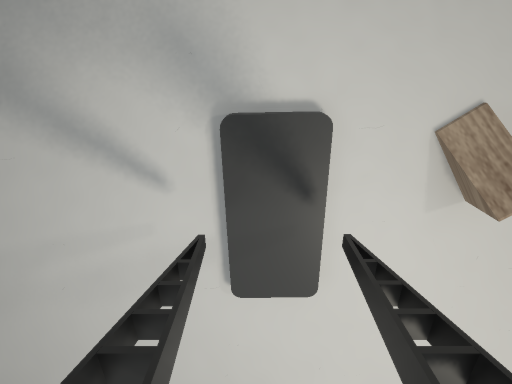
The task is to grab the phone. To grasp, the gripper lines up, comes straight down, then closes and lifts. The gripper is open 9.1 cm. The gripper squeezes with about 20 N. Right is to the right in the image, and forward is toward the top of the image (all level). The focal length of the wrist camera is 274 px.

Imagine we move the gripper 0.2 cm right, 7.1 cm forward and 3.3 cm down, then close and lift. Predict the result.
It's held firmly, and lifts cleanly.

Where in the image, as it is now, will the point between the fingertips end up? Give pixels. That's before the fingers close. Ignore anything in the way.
(277, 123)

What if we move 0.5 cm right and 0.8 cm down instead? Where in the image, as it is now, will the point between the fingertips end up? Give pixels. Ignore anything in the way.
(281, 233)

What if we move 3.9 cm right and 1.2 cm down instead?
(328, 231)

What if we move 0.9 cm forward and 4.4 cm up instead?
(279, 275)

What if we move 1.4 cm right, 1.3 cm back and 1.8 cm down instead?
(291, 241)
